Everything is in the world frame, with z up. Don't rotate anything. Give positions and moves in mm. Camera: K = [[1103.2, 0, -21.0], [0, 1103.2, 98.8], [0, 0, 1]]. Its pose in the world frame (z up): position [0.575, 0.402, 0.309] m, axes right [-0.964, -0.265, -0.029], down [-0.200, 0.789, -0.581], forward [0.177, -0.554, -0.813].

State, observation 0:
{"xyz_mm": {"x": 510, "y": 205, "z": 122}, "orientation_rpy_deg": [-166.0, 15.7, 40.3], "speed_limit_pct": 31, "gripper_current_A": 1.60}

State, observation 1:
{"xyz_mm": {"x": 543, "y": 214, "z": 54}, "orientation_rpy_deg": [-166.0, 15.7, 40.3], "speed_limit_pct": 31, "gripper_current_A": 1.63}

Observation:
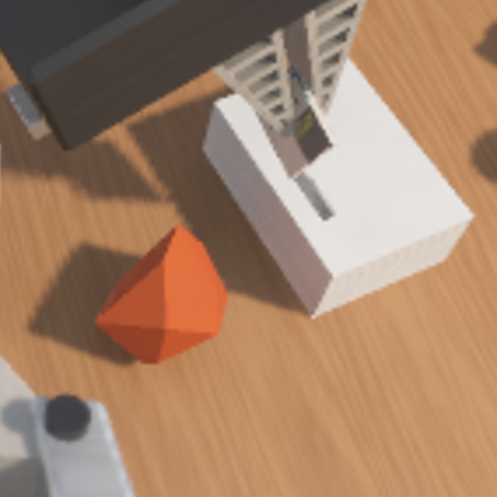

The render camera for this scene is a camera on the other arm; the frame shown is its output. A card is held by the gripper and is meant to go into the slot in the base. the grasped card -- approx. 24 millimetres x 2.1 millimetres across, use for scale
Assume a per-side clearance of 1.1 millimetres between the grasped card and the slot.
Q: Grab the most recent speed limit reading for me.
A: 31%
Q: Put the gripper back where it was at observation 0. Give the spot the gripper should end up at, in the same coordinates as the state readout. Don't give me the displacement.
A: {"x": 510, "y": 205, "z": 122}
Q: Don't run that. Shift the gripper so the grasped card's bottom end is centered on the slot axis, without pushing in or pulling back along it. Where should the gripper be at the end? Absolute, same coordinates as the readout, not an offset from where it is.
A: {"x": 532, "y": 218, "z": 54}
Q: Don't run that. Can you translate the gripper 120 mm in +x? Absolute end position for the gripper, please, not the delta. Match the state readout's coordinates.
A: {"x": 663, "y": 214, "z": 54}
